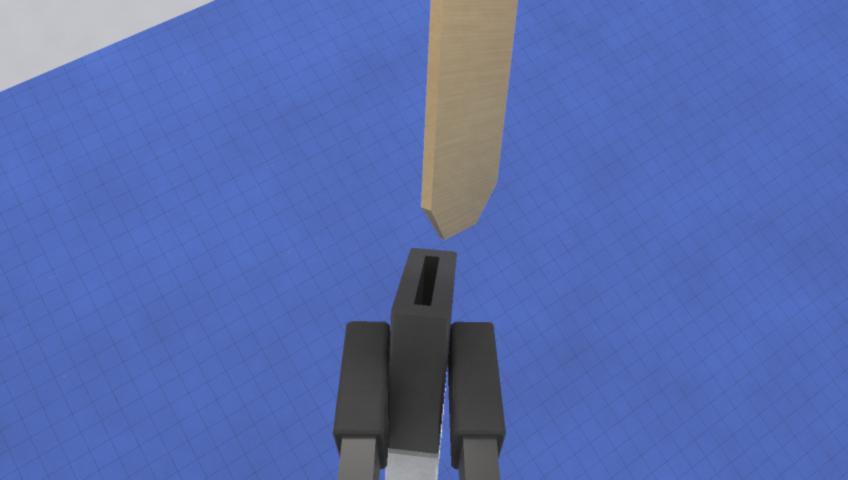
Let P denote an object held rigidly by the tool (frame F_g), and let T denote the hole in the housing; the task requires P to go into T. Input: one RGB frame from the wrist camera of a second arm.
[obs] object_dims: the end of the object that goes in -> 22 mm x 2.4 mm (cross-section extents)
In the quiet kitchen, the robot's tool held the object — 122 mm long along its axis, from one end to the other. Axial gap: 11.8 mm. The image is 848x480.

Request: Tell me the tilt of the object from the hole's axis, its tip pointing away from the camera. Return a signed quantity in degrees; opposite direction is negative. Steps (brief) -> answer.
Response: Tip at x=458, y=230
30 mm back along its center line: x=471, y=77
If it were straight, that would be at x=471, y=76
The difference has a component of 0.9 px closer to the camera
At about 0.54 px/mm, that's 0.9 / 0.54 = 1.7 mm
Its back end leans asin(1.7 / 30) = 3° that way, so its tip points farther from the camera
=> 3
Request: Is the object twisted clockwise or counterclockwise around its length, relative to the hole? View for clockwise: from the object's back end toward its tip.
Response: clockwise
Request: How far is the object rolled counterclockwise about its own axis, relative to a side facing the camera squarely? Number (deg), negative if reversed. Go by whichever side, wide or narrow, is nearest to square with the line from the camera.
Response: -34
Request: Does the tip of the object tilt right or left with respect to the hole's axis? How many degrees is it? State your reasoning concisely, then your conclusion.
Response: Tip at x=458, y=230
30 mm back along its center line: x=471, y=77
If it were straight, that would be at x=471, y=76
The difference has a component of 0.6 px left
At about 5.61 px/mm, that's 0.6 / 5.61 = 0.1 mm
Its back end leans asin(0.1 / 30) = 0° that way
=> 0 deg
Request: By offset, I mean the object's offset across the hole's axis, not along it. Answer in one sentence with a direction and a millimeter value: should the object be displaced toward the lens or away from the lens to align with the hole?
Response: It should be displaced 1.0 mm away from the lens.
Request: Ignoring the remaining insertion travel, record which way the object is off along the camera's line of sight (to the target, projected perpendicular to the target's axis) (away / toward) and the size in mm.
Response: Toward, 1.0 mm
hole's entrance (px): x=427, y=278
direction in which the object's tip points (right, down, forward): [-0.05, 0.90, 0.44]
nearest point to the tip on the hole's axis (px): x=431, y=226
